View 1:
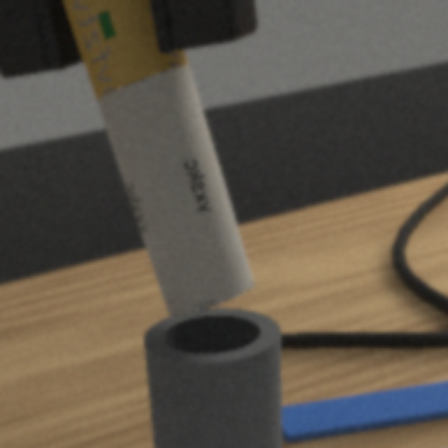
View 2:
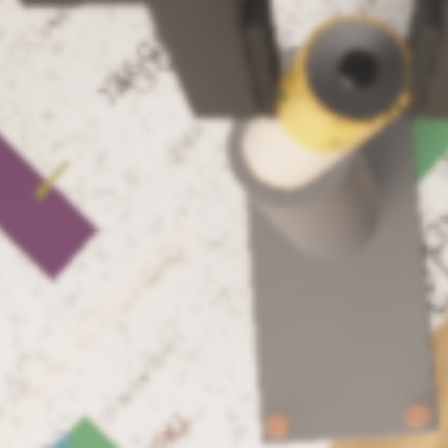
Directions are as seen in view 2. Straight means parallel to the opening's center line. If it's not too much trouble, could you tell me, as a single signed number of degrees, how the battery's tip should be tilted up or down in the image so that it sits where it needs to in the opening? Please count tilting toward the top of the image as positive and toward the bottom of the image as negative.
-5°
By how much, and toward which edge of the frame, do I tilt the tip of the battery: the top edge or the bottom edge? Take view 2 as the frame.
5° toward the bottom edge
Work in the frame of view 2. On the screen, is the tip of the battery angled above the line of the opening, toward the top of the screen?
Yes
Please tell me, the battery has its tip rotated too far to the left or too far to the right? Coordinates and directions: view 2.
Too far to the left.
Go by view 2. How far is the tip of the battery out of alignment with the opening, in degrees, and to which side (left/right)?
19 degrees, left
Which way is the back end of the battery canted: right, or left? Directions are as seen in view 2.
It's canted right.
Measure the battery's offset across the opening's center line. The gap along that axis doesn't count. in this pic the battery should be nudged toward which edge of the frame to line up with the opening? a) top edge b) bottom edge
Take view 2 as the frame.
a
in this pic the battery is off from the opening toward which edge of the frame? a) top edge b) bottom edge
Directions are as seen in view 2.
b
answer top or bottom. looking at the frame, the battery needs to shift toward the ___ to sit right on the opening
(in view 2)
top
